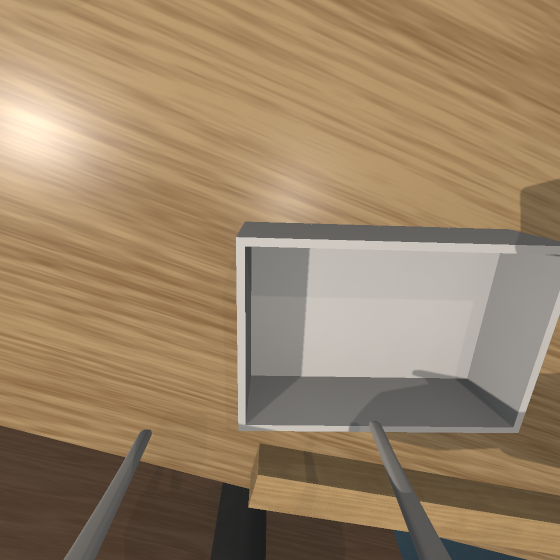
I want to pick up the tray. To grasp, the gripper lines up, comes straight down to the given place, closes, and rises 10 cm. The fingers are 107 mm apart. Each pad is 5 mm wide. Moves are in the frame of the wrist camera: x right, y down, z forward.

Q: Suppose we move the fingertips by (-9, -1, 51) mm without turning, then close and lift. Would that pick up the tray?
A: No.

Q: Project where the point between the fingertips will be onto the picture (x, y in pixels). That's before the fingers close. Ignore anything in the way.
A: (251, 389)
